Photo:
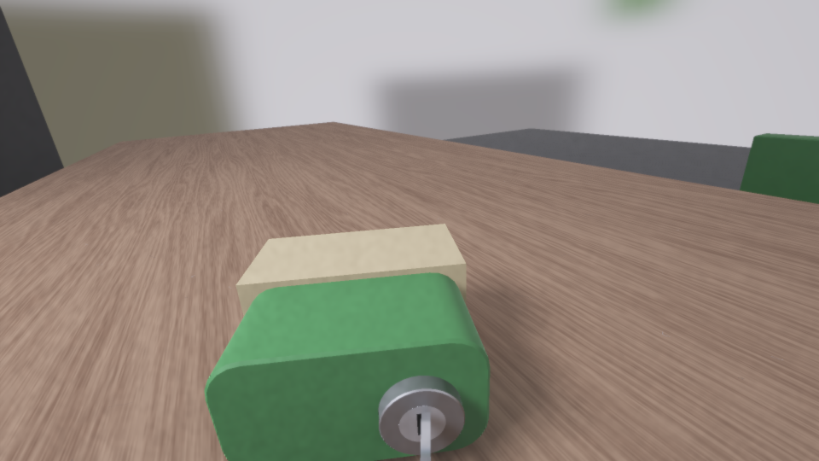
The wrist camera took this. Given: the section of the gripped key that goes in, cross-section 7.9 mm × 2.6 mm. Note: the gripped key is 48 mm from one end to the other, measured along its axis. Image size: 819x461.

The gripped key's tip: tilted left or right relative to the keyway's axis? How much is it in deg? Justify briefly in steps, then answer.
Tip at (425, 414)
10 mm back along its center line: (425, 448)
If it were straight, that would be at (430, 445)
The difference has a component of 5.6 px left
At about 3.78 px/mm, that's 5.6 / 3.78 = 1.5 mm
Its back end leans asin(1.5 / 10) = 9° that way, so its tip points right
So: 9 degrees right
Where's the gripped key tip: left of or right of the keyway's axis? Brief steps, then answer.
Tip at (425, 414), keyway at (422, 424)
Gap along the axis ≈ 0.5 mm
Pushed straight in, it lands at (425, 413)
Its miss has a component of 4.8 px right
Scale that way ≈ 3.42 px/mm
Offset = 4.8 / 3.42 = 1.4 mm
So: Right
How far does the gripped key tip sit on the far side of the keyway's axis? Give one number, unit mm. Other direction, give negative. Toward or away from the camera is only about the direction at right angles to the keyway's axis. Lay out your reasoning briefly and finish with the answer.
Tip at (425, 414), keyway at (422, 424)
Gap along the axis ≈ 0.5 mm
Pushed straight in, it lands at (425, 413)
Its miss has a component of 10.3 px towards the camera
Scale that way ≈ 2.56 px/mm
Offset = 10.3 / 2.56 = 4.0 mm
So: -4.0
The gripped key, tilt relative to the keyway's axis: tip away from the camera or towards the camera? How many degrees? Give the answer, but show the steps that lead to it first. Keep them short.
Tip at (425, 414)
10 mm back along its center line: (425, 448)
If it were straight, that would be at (430, 445)
The difference has a component of 2.4 px away from the camera
At about 2.72 px/mm, that's 2.4 / 2.72 = 0.9 mm
Its back end leans asin(0.9 / 10) = 5° that way, so its tip points towards the camera
So: 5 degrees towards
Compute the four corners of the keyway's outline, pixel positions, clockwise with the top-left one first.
(416, 414), (427, 412), (428, 434), (417, 435)
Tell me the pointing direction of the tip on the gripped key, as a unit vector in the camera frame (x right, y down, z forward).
[0.04, -0.45, 0.89]
